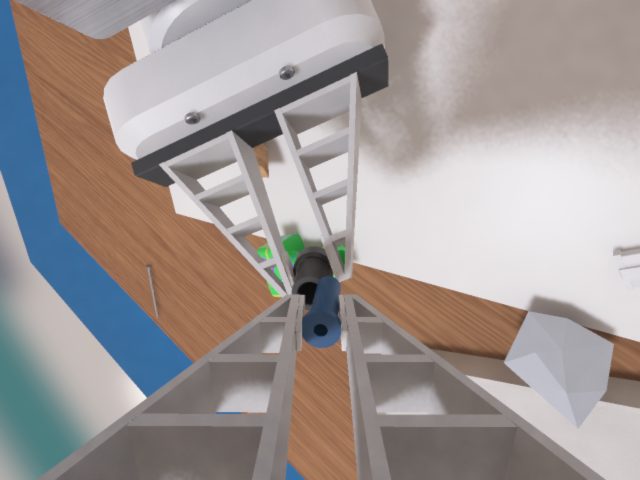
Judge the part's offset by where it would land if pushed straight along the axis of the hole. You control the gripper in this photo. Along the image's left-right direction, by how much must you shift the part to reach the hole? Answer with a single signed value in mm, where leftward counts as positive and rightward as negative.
+5.4 mm
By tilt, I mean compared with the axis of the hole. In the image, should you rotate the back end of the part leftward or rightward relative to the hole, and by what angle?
Rightward, 4°
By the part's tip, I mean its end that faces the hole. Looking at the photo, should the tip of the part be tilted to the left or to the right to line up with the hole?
To the left.
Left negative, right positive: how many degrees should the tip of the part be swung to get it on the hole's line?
-4°
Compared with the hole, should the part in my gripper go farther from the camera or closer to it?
It should go farther from the camera.
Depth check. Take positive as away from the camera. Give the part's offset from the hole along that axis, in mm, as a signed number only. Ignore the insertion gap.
-3.1
